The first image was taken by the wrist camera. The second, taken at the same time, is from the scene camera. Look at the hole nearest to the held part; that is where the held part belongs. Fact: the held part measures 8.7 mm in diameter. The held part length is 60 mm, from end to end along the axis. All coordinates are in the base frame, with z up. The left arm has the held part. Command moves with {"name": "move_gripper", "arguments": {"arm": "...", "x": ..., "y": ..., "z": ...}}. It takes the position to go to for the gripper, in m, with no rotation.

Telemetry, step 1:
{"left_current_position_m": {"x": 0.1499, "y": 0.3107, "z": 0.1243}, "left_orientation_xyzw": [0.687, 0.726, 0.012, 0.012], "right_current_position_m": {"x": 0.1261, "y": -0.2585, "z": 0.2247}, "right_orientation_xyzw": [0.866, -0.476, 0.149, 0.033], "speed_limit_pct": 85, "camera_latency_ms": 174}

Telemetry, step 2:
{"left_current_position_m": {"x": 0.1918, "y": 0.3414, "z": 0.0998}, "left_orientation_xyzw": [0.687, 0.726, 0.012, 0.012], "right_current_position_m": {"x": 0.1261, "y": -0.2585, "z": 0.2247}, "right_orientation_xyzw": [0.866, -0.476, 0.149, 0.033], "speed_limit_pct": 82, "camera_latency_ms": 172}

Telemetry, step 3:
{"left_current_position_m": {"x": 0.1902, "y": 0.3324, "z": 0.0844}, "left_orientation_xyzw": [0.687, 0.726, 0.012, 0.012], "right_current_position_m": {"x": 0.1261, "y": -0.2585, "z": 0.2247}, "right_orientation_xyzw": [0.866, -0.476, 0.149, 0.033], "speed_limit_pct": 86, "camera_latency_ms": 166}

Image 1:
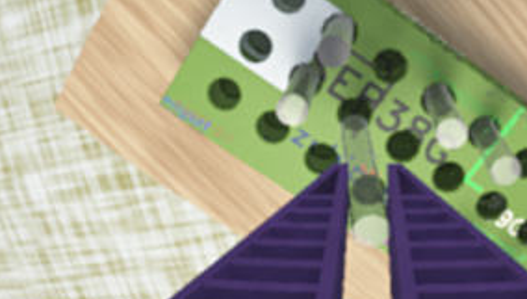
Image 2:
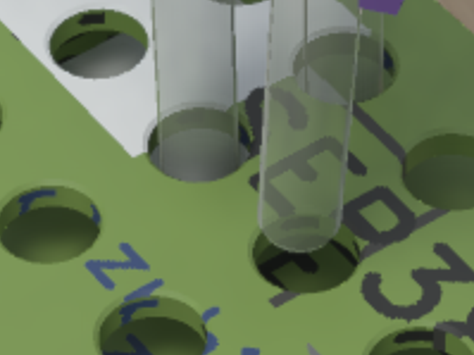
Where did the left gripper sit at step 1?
{"x": 0.1499, "y": 0.3107, "z": 0.1243}
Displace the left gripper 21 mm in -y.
{"name": "move_gripper", "arguments": {"arm": "left", "x": 0.1902, "y": 0.3114, "z": 0.0844}}
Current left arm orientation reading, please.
[0.687, 0.726, 0.012, 0.012]
